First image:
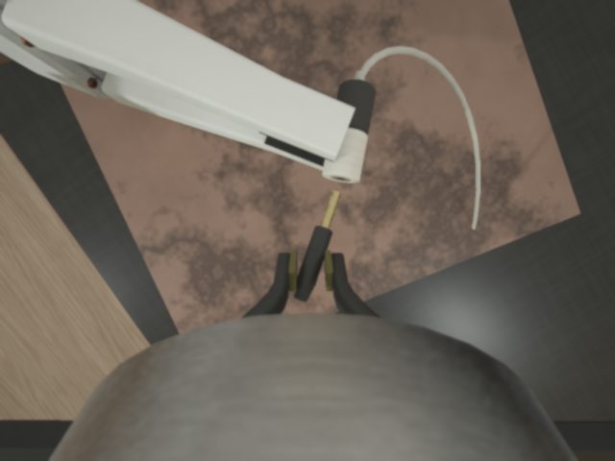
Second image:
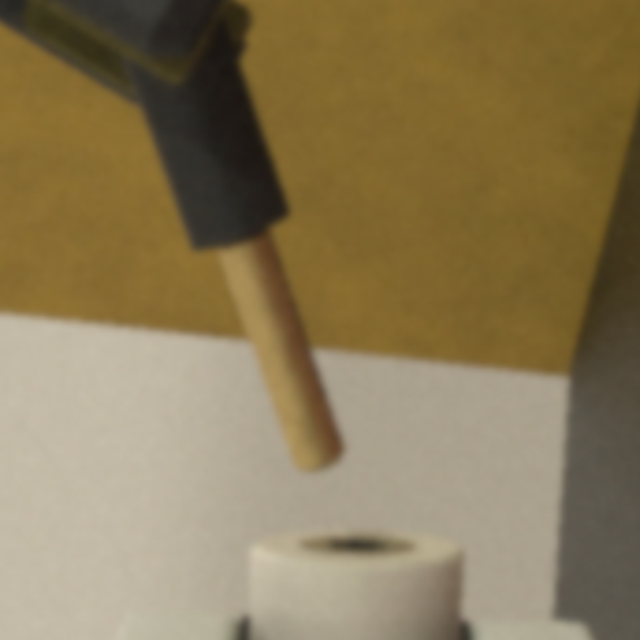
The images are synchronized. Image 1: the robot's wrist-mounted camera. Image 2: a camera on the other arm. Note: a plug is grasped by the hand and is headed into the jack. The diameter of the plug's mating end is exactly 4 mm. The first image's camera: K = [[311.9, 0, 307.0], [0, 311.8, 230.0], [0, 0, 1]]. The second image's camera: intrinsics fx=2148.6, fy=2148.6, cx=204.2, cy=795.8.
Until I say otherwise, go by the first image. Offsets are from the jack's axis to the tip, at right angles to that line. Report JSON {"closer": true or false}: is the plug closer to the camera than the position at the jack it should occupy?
{"closer": true}
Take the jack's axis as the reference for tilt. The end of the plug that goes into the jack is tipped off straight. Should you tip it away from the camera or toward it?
toward
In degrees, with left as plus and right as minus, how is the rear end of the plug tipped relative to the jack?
+7°
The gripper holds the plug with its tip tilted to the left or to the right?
The tip is tilted to the right.
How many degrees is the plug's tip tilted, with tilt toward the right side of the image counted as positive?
7°
